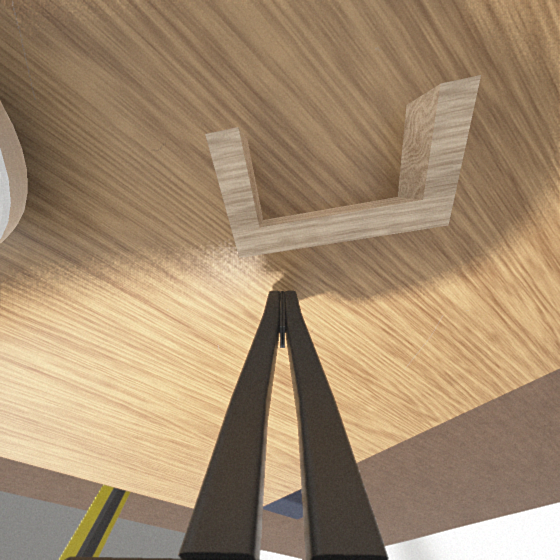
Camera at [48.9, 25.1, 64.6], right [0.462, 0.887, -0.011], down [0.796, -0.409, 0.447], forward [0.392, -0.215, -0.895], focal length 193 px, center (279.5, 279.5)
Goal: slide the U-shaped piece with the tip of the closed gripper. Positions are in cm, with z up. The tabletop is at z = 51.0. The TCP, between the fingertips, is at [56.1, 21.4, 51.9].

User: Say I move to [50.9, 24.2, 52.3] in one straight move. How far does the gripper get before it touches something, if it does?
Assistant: About 3.5 cm

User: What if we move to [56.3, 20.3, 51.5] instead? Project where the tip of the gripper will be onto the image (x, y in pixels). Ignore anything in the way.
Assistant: [271, 304]
